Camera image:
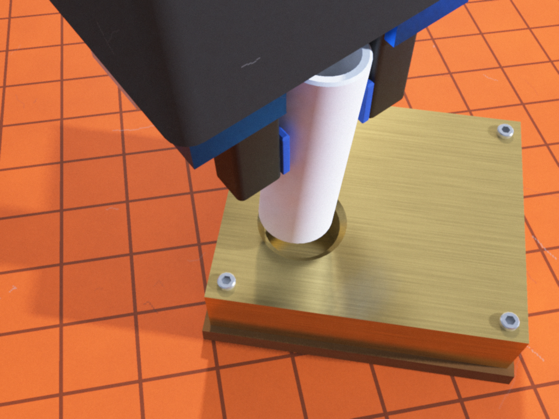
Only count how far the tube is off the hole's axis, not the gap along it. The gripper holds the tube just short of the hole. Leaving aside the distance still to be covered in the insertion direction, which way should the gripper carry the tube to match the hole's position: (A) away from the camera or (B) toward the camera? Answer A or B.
A
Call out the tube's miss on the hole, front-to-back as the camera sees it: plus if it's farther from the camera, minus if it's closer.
-1 mm
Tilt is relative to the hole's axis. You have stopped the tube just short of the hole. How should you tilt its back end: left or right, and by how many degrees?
Left, 4°
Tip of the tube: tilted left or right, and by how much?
Left by 4°
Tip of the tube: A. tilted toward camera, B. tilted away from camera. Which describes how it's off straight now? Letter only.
A
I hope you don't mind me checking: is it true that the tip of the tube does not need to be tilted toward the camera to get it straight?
Yes
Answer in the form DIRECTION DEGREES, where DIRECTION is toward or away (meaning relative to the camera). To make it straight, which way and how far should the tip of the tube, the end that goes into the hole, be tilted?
away 4
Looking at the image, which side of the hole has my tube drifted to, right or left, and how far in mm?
Left, 2 mm
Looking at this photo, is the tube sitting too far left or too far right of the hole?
It's sitting too far left.
